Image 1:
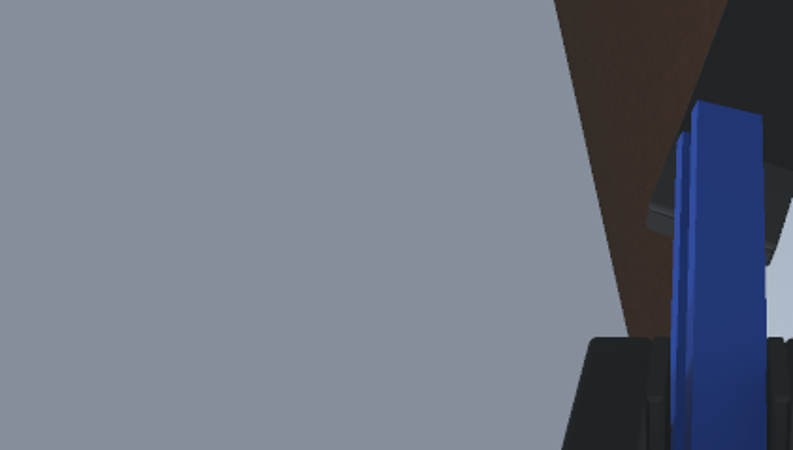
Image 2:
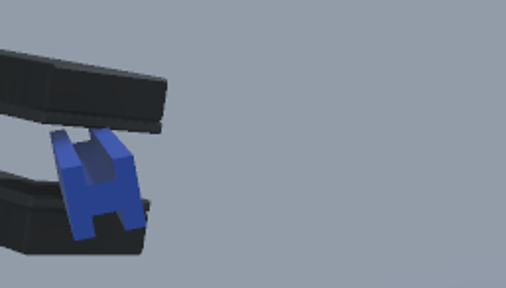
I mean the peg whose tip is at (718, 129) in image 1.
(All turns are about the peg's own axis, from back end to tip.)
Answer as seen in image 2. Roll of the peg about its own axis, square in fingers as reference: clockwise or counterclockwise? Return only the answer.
Counterclockwise
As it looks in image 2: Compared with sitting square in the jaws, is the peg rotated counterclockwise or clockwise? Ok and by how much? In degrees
Counterclockwise, 19.0 deg
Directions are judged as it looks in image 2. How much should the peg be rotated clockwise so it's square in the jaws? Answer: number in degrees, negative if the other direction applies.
19.0
